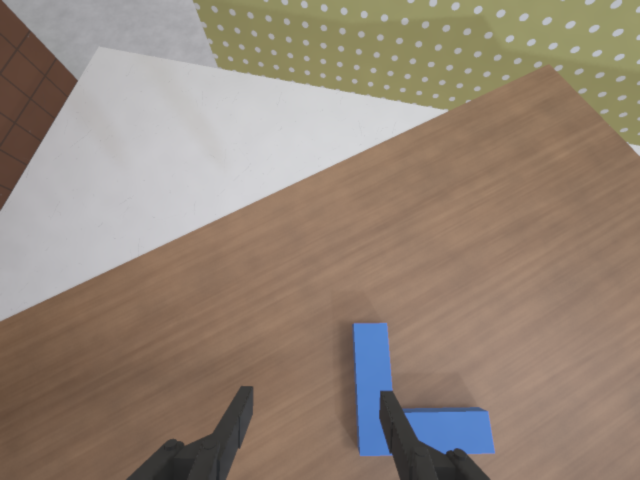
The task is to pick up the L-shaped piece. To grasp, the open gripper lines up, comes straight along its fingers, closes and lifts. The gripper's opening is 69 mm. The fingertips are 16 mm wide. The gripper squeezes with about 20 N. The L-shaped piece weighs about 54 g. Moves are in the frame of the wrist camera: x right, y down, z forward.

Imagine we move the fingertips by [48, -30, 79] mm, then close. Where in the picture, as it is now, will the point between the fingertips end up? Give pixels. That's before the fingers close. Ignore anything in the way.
[376, 311]

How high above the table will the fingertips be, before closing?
17 mm

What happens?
The fingers miss it, and close on air.

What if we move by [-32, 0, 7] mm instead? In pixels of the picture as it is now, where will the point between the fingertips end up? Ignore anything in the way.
[261, 395]

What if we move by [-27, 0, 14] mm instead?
[270, 388]

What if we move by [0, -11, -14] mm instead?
[316, 395]

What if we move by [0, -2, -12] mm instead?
[316, 412]

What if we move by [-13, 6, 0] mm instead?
[292, 413]

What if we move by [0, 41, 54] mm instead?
[317, 418]

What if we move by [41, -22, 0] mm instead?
[391, 362]

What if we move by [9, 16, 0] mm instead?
[332, 431]
